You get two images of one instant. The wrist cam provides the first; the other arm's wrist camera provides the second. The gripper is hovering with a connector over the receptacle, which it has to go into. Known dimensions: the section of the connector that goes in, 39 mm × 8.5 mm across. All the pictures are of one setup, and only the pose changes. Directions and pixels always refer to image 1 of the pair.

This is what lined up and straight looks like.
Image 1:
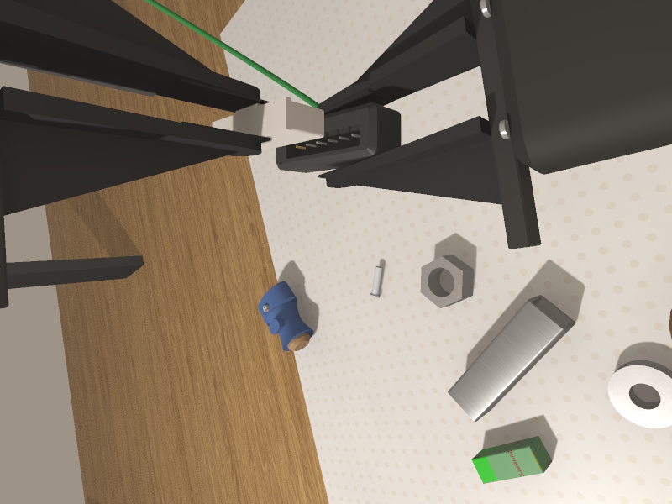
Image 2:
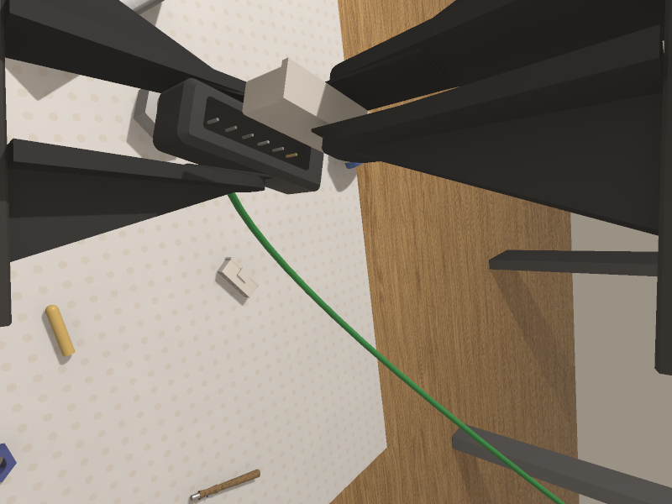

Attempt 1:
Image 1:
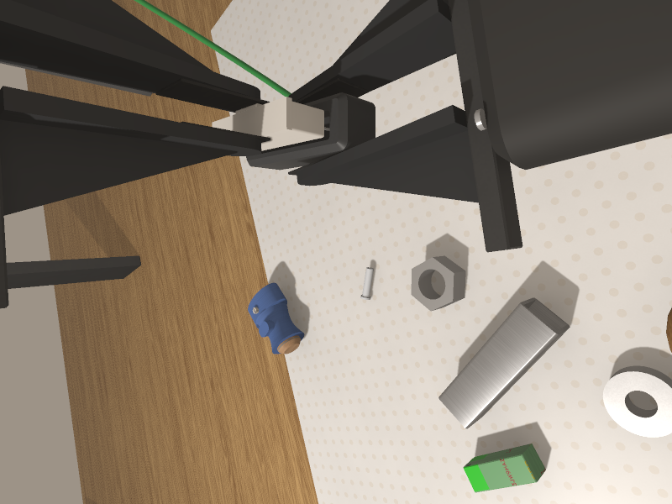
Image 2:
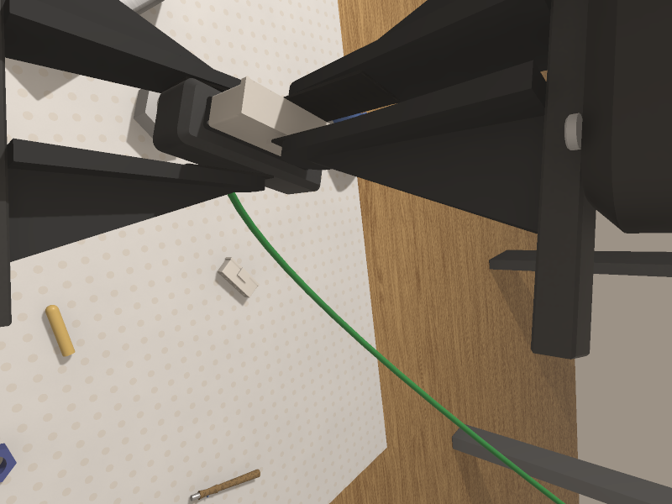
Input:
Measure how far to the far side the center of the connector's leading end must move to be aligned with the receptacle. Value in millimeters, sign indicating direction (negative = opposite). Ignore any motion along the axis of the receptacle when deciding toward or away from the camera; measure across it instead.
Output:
0
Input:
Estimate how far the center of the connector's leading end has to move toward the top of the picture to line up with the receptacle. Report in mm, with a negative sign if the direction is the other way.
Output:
0
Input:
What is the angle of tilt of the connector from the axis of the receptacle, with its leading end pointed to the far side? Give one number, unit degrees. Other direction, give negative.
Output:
0
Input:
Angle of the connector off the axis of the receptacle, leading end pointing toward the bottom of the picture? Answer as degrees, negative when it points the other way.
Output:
0
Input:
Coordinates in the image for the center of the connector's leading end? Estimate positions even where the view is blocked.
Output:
[284, 133]
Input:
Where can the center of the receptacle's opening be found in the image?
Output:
[289, 134]
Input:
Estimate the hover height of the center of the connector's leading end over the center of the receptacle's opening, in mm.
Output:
2 mm

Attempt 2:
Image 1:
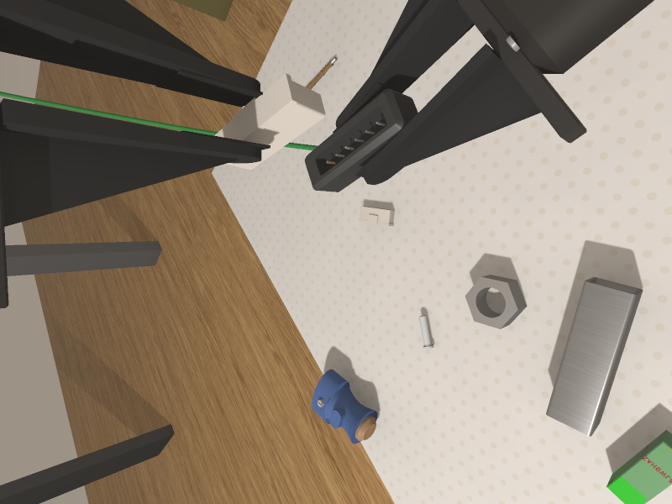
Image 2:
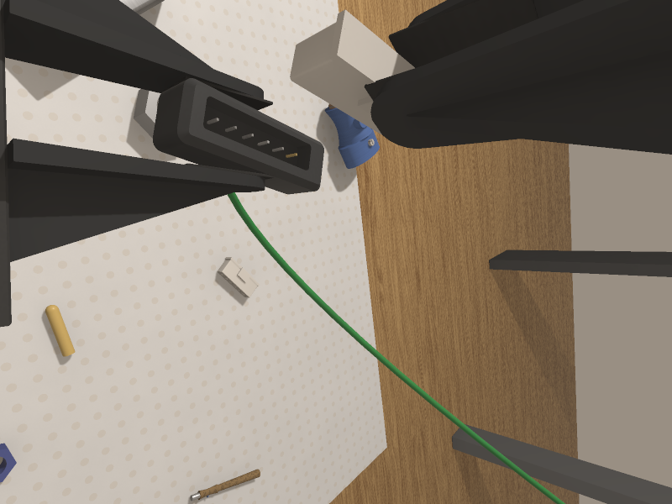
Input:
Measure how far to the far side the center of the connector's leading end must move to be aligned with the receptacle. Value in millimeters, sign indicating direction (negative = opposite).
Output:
2
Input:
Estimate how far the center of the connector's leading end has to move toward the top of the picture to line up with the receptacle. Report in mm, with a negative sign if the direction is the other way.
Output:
2
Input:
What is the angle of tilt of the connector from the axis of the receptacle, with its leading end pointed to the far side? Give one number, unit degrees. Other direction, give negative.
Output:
3
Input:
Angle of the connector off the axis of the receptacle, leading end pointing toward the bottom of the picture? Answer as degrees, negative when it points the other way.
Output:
5
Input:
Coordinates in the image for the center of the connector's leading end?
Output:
[283, 134]
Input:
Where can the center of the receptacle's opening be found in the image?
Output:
[348, 143]
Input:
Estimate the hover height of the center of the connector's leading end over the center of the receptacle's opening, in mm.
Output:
35 mm
